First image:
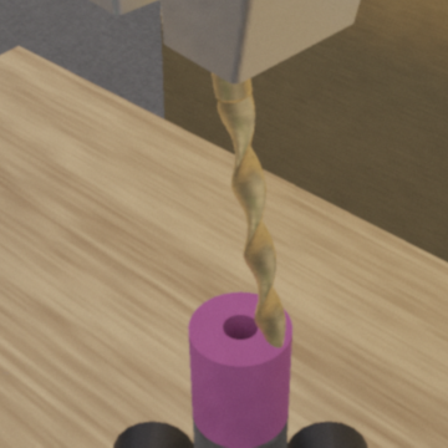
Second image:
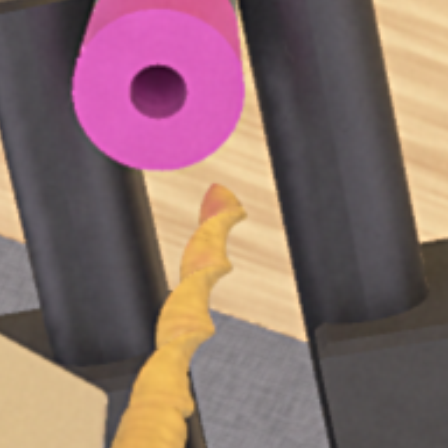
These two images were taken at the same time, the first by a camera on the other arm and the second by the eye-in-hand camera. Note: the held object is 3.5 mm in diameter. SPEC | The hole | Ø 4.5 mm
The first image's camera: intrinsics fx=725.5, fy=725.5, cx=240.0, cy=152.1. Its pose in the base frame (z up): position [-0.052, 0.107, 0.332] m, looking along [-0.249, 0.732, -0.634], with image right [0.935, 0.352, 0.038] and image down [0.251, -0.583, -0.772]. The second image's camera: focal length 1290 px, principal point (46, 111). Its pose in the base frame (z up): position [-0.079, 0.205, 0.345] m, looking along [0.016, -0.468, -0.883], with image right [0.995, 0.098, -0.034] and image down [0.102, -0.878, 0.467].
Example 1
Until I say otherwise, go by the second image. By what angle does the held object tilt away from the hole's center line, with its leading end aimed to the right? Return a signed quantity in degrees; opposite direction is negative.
+8.3
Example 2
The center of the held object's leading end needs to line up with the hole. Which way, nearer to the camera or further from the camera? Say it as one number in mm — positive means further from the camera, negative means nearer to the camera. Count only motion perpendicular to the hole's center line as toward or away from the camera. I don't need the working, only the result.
-7
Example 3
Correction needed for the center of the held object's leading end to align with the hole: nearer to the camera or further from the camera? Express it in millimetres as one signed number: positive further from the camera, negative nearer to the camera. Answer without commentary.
-7
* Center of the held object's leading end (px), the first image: (272, 338)
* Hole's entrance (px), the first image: (240, 326)
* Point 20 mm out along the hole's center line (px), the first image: (240, 194)
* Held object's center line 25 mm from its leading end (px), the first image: (242, 144)
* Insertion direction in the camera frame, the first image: [0.00, 0.86, 0.50]
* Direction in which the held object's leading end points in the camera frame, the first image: [0.14, 0.87, 0.47]
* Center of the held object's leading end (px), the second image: (227, 201)
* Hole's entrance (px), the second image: (158, 91)
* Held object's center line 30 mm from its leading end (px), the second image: (155, 423)
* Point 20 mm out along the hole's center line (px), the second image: (148, 193)
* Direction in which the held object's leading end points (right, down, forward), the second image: [0.25, -0.33, 0.91]
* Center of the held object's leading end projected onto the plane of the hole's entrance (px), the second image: (225, 173)
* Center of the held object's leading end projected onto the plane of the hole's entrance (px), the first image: (271, 373)
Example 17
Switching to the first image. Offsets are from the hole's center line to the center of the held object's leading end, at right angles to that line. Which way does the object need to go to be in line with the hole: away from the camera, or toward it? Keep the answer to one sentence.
It needs to go away from the camera.
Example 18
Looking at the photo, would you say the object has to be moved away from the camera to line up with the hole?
Yes
